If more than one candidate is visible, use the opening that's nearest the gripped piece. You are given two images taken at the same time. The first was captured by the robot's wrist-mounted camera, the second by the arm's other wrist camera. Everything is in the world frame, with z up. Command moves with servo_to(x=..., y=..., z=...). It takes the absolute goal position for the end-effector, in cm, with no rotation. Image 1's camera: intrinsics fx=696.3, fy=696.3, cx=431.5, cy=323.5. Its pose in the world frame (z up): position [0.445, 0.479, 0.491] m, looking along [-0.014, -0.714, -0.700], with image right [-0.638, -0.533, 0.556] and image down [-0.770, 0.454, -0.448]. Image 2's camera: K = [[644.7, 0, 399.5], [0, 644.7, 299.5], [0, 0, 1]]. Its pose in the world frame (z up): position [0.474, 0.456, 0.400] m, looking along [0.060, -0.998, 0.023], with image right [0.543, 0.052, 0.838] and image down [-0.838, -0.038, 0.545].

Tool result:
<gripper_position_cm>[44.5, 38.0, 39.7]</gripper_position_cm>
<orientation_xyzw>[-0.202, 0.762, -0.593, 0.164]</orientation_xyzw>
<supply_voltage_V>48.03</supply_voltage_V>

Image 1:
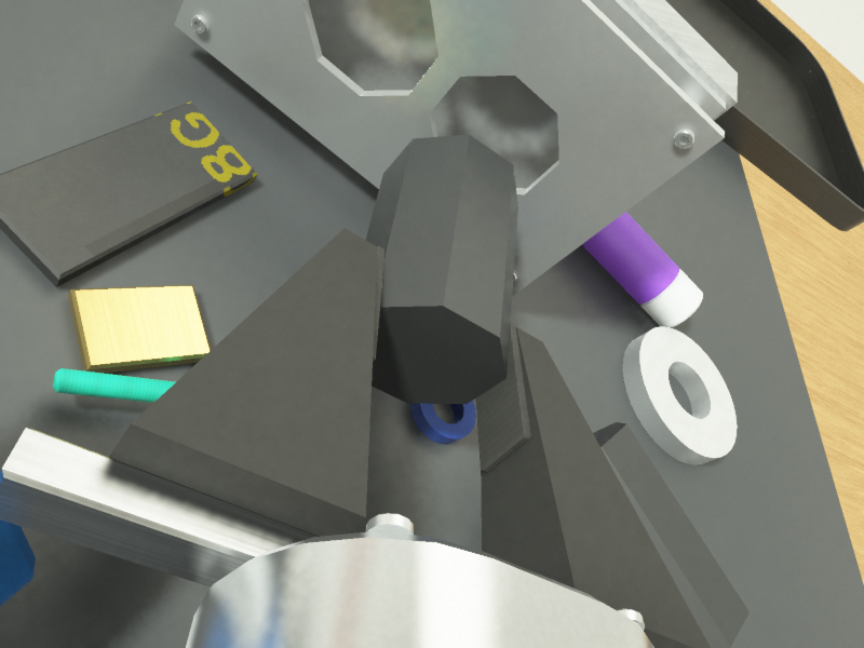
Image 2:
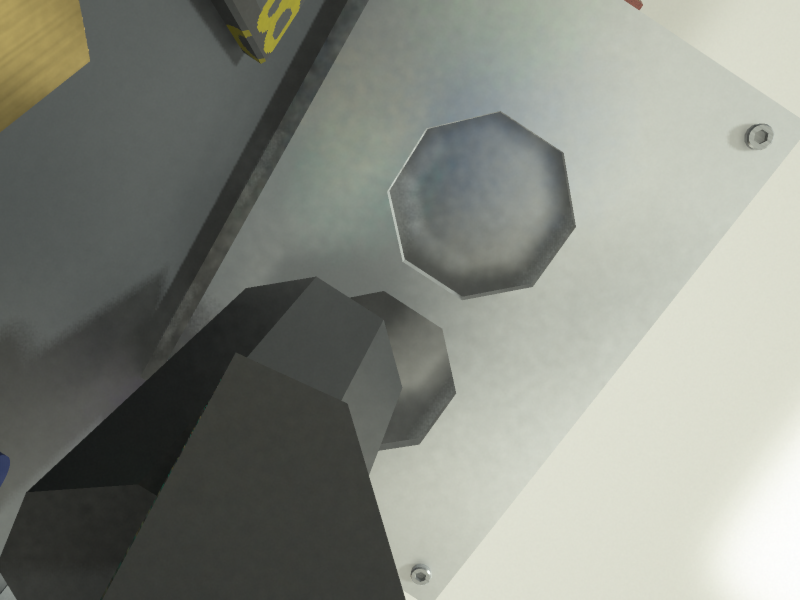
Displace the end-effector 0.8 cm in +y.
servo_to(x=44.5, y=38.8, z=39.7)
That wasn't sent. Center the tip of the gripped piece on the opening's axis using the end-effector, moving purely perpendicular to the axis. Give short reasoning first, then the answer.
Now at [44.5, 38.0, 39.7]
Move by [-0.1, 0.0, 1.0]
x: 44.5 - 0.1 = 44.4
y: 38.0 + 0.0 = 38.0
z: 39.7 + 1.0 = 40.7
So: servo_to(x=44.4, y=38.0, z=40.7)
